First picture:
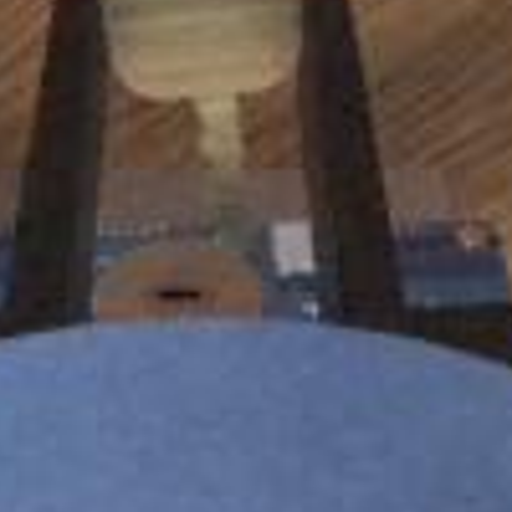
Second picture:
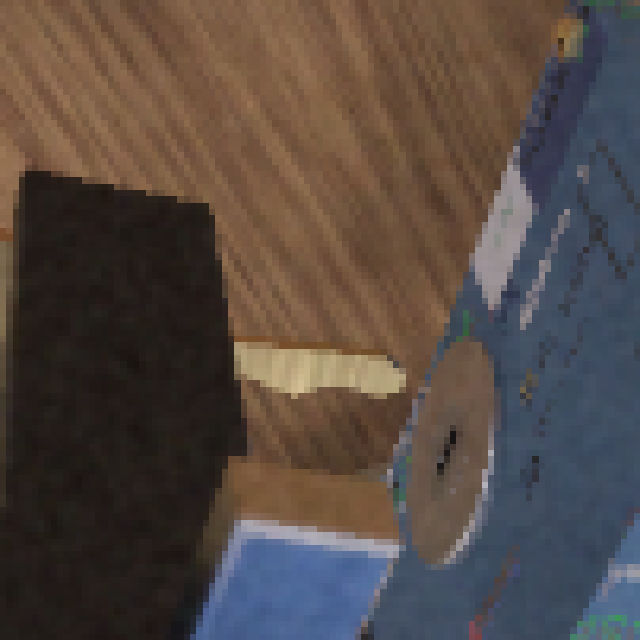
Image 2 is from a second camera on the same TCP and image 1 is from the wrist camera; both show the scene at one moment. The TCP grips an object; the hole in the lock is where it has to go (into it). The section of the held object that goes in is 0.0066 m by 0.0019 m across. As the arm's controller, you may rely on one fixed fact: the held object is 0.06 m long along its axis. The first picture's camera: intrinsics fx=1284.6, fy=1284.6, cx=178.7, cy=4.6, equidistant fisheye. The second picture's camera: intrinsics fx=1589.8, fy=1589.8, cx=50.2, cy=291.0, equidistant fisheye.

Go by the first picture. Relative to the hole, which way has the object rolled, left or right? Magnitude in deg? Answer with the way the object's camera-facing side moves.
Hard to tell from this view: probably between 14° left and 29° right. A closer look or another angle would help.

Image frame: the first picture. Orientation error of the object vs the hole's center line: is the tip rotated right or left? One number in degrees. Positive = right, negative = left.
5

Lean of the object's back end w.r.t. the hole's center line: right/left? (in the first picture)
left
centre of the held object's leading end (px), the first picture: [234, 253]
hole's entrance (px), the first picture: [179, 294]
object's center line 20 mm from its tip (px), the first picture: [221, 155]
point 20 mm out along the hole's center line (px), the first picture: [174, 203]
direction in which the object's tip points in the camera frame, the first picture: [0.13, 0.86, 0.50]
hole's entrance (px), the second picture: [447, 451]
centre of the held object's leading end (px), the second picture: [402, 379]
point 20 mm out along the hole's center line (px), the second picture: [293, 426]
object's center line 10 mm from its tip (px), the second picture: [321, 371]
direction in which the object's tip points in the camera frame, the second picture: [0.99, 0.10, 0.03]
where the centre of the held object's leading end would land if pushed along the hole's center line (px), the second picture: [472, 391]
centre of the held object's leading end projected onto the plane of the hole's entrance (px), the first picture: [235, 292]
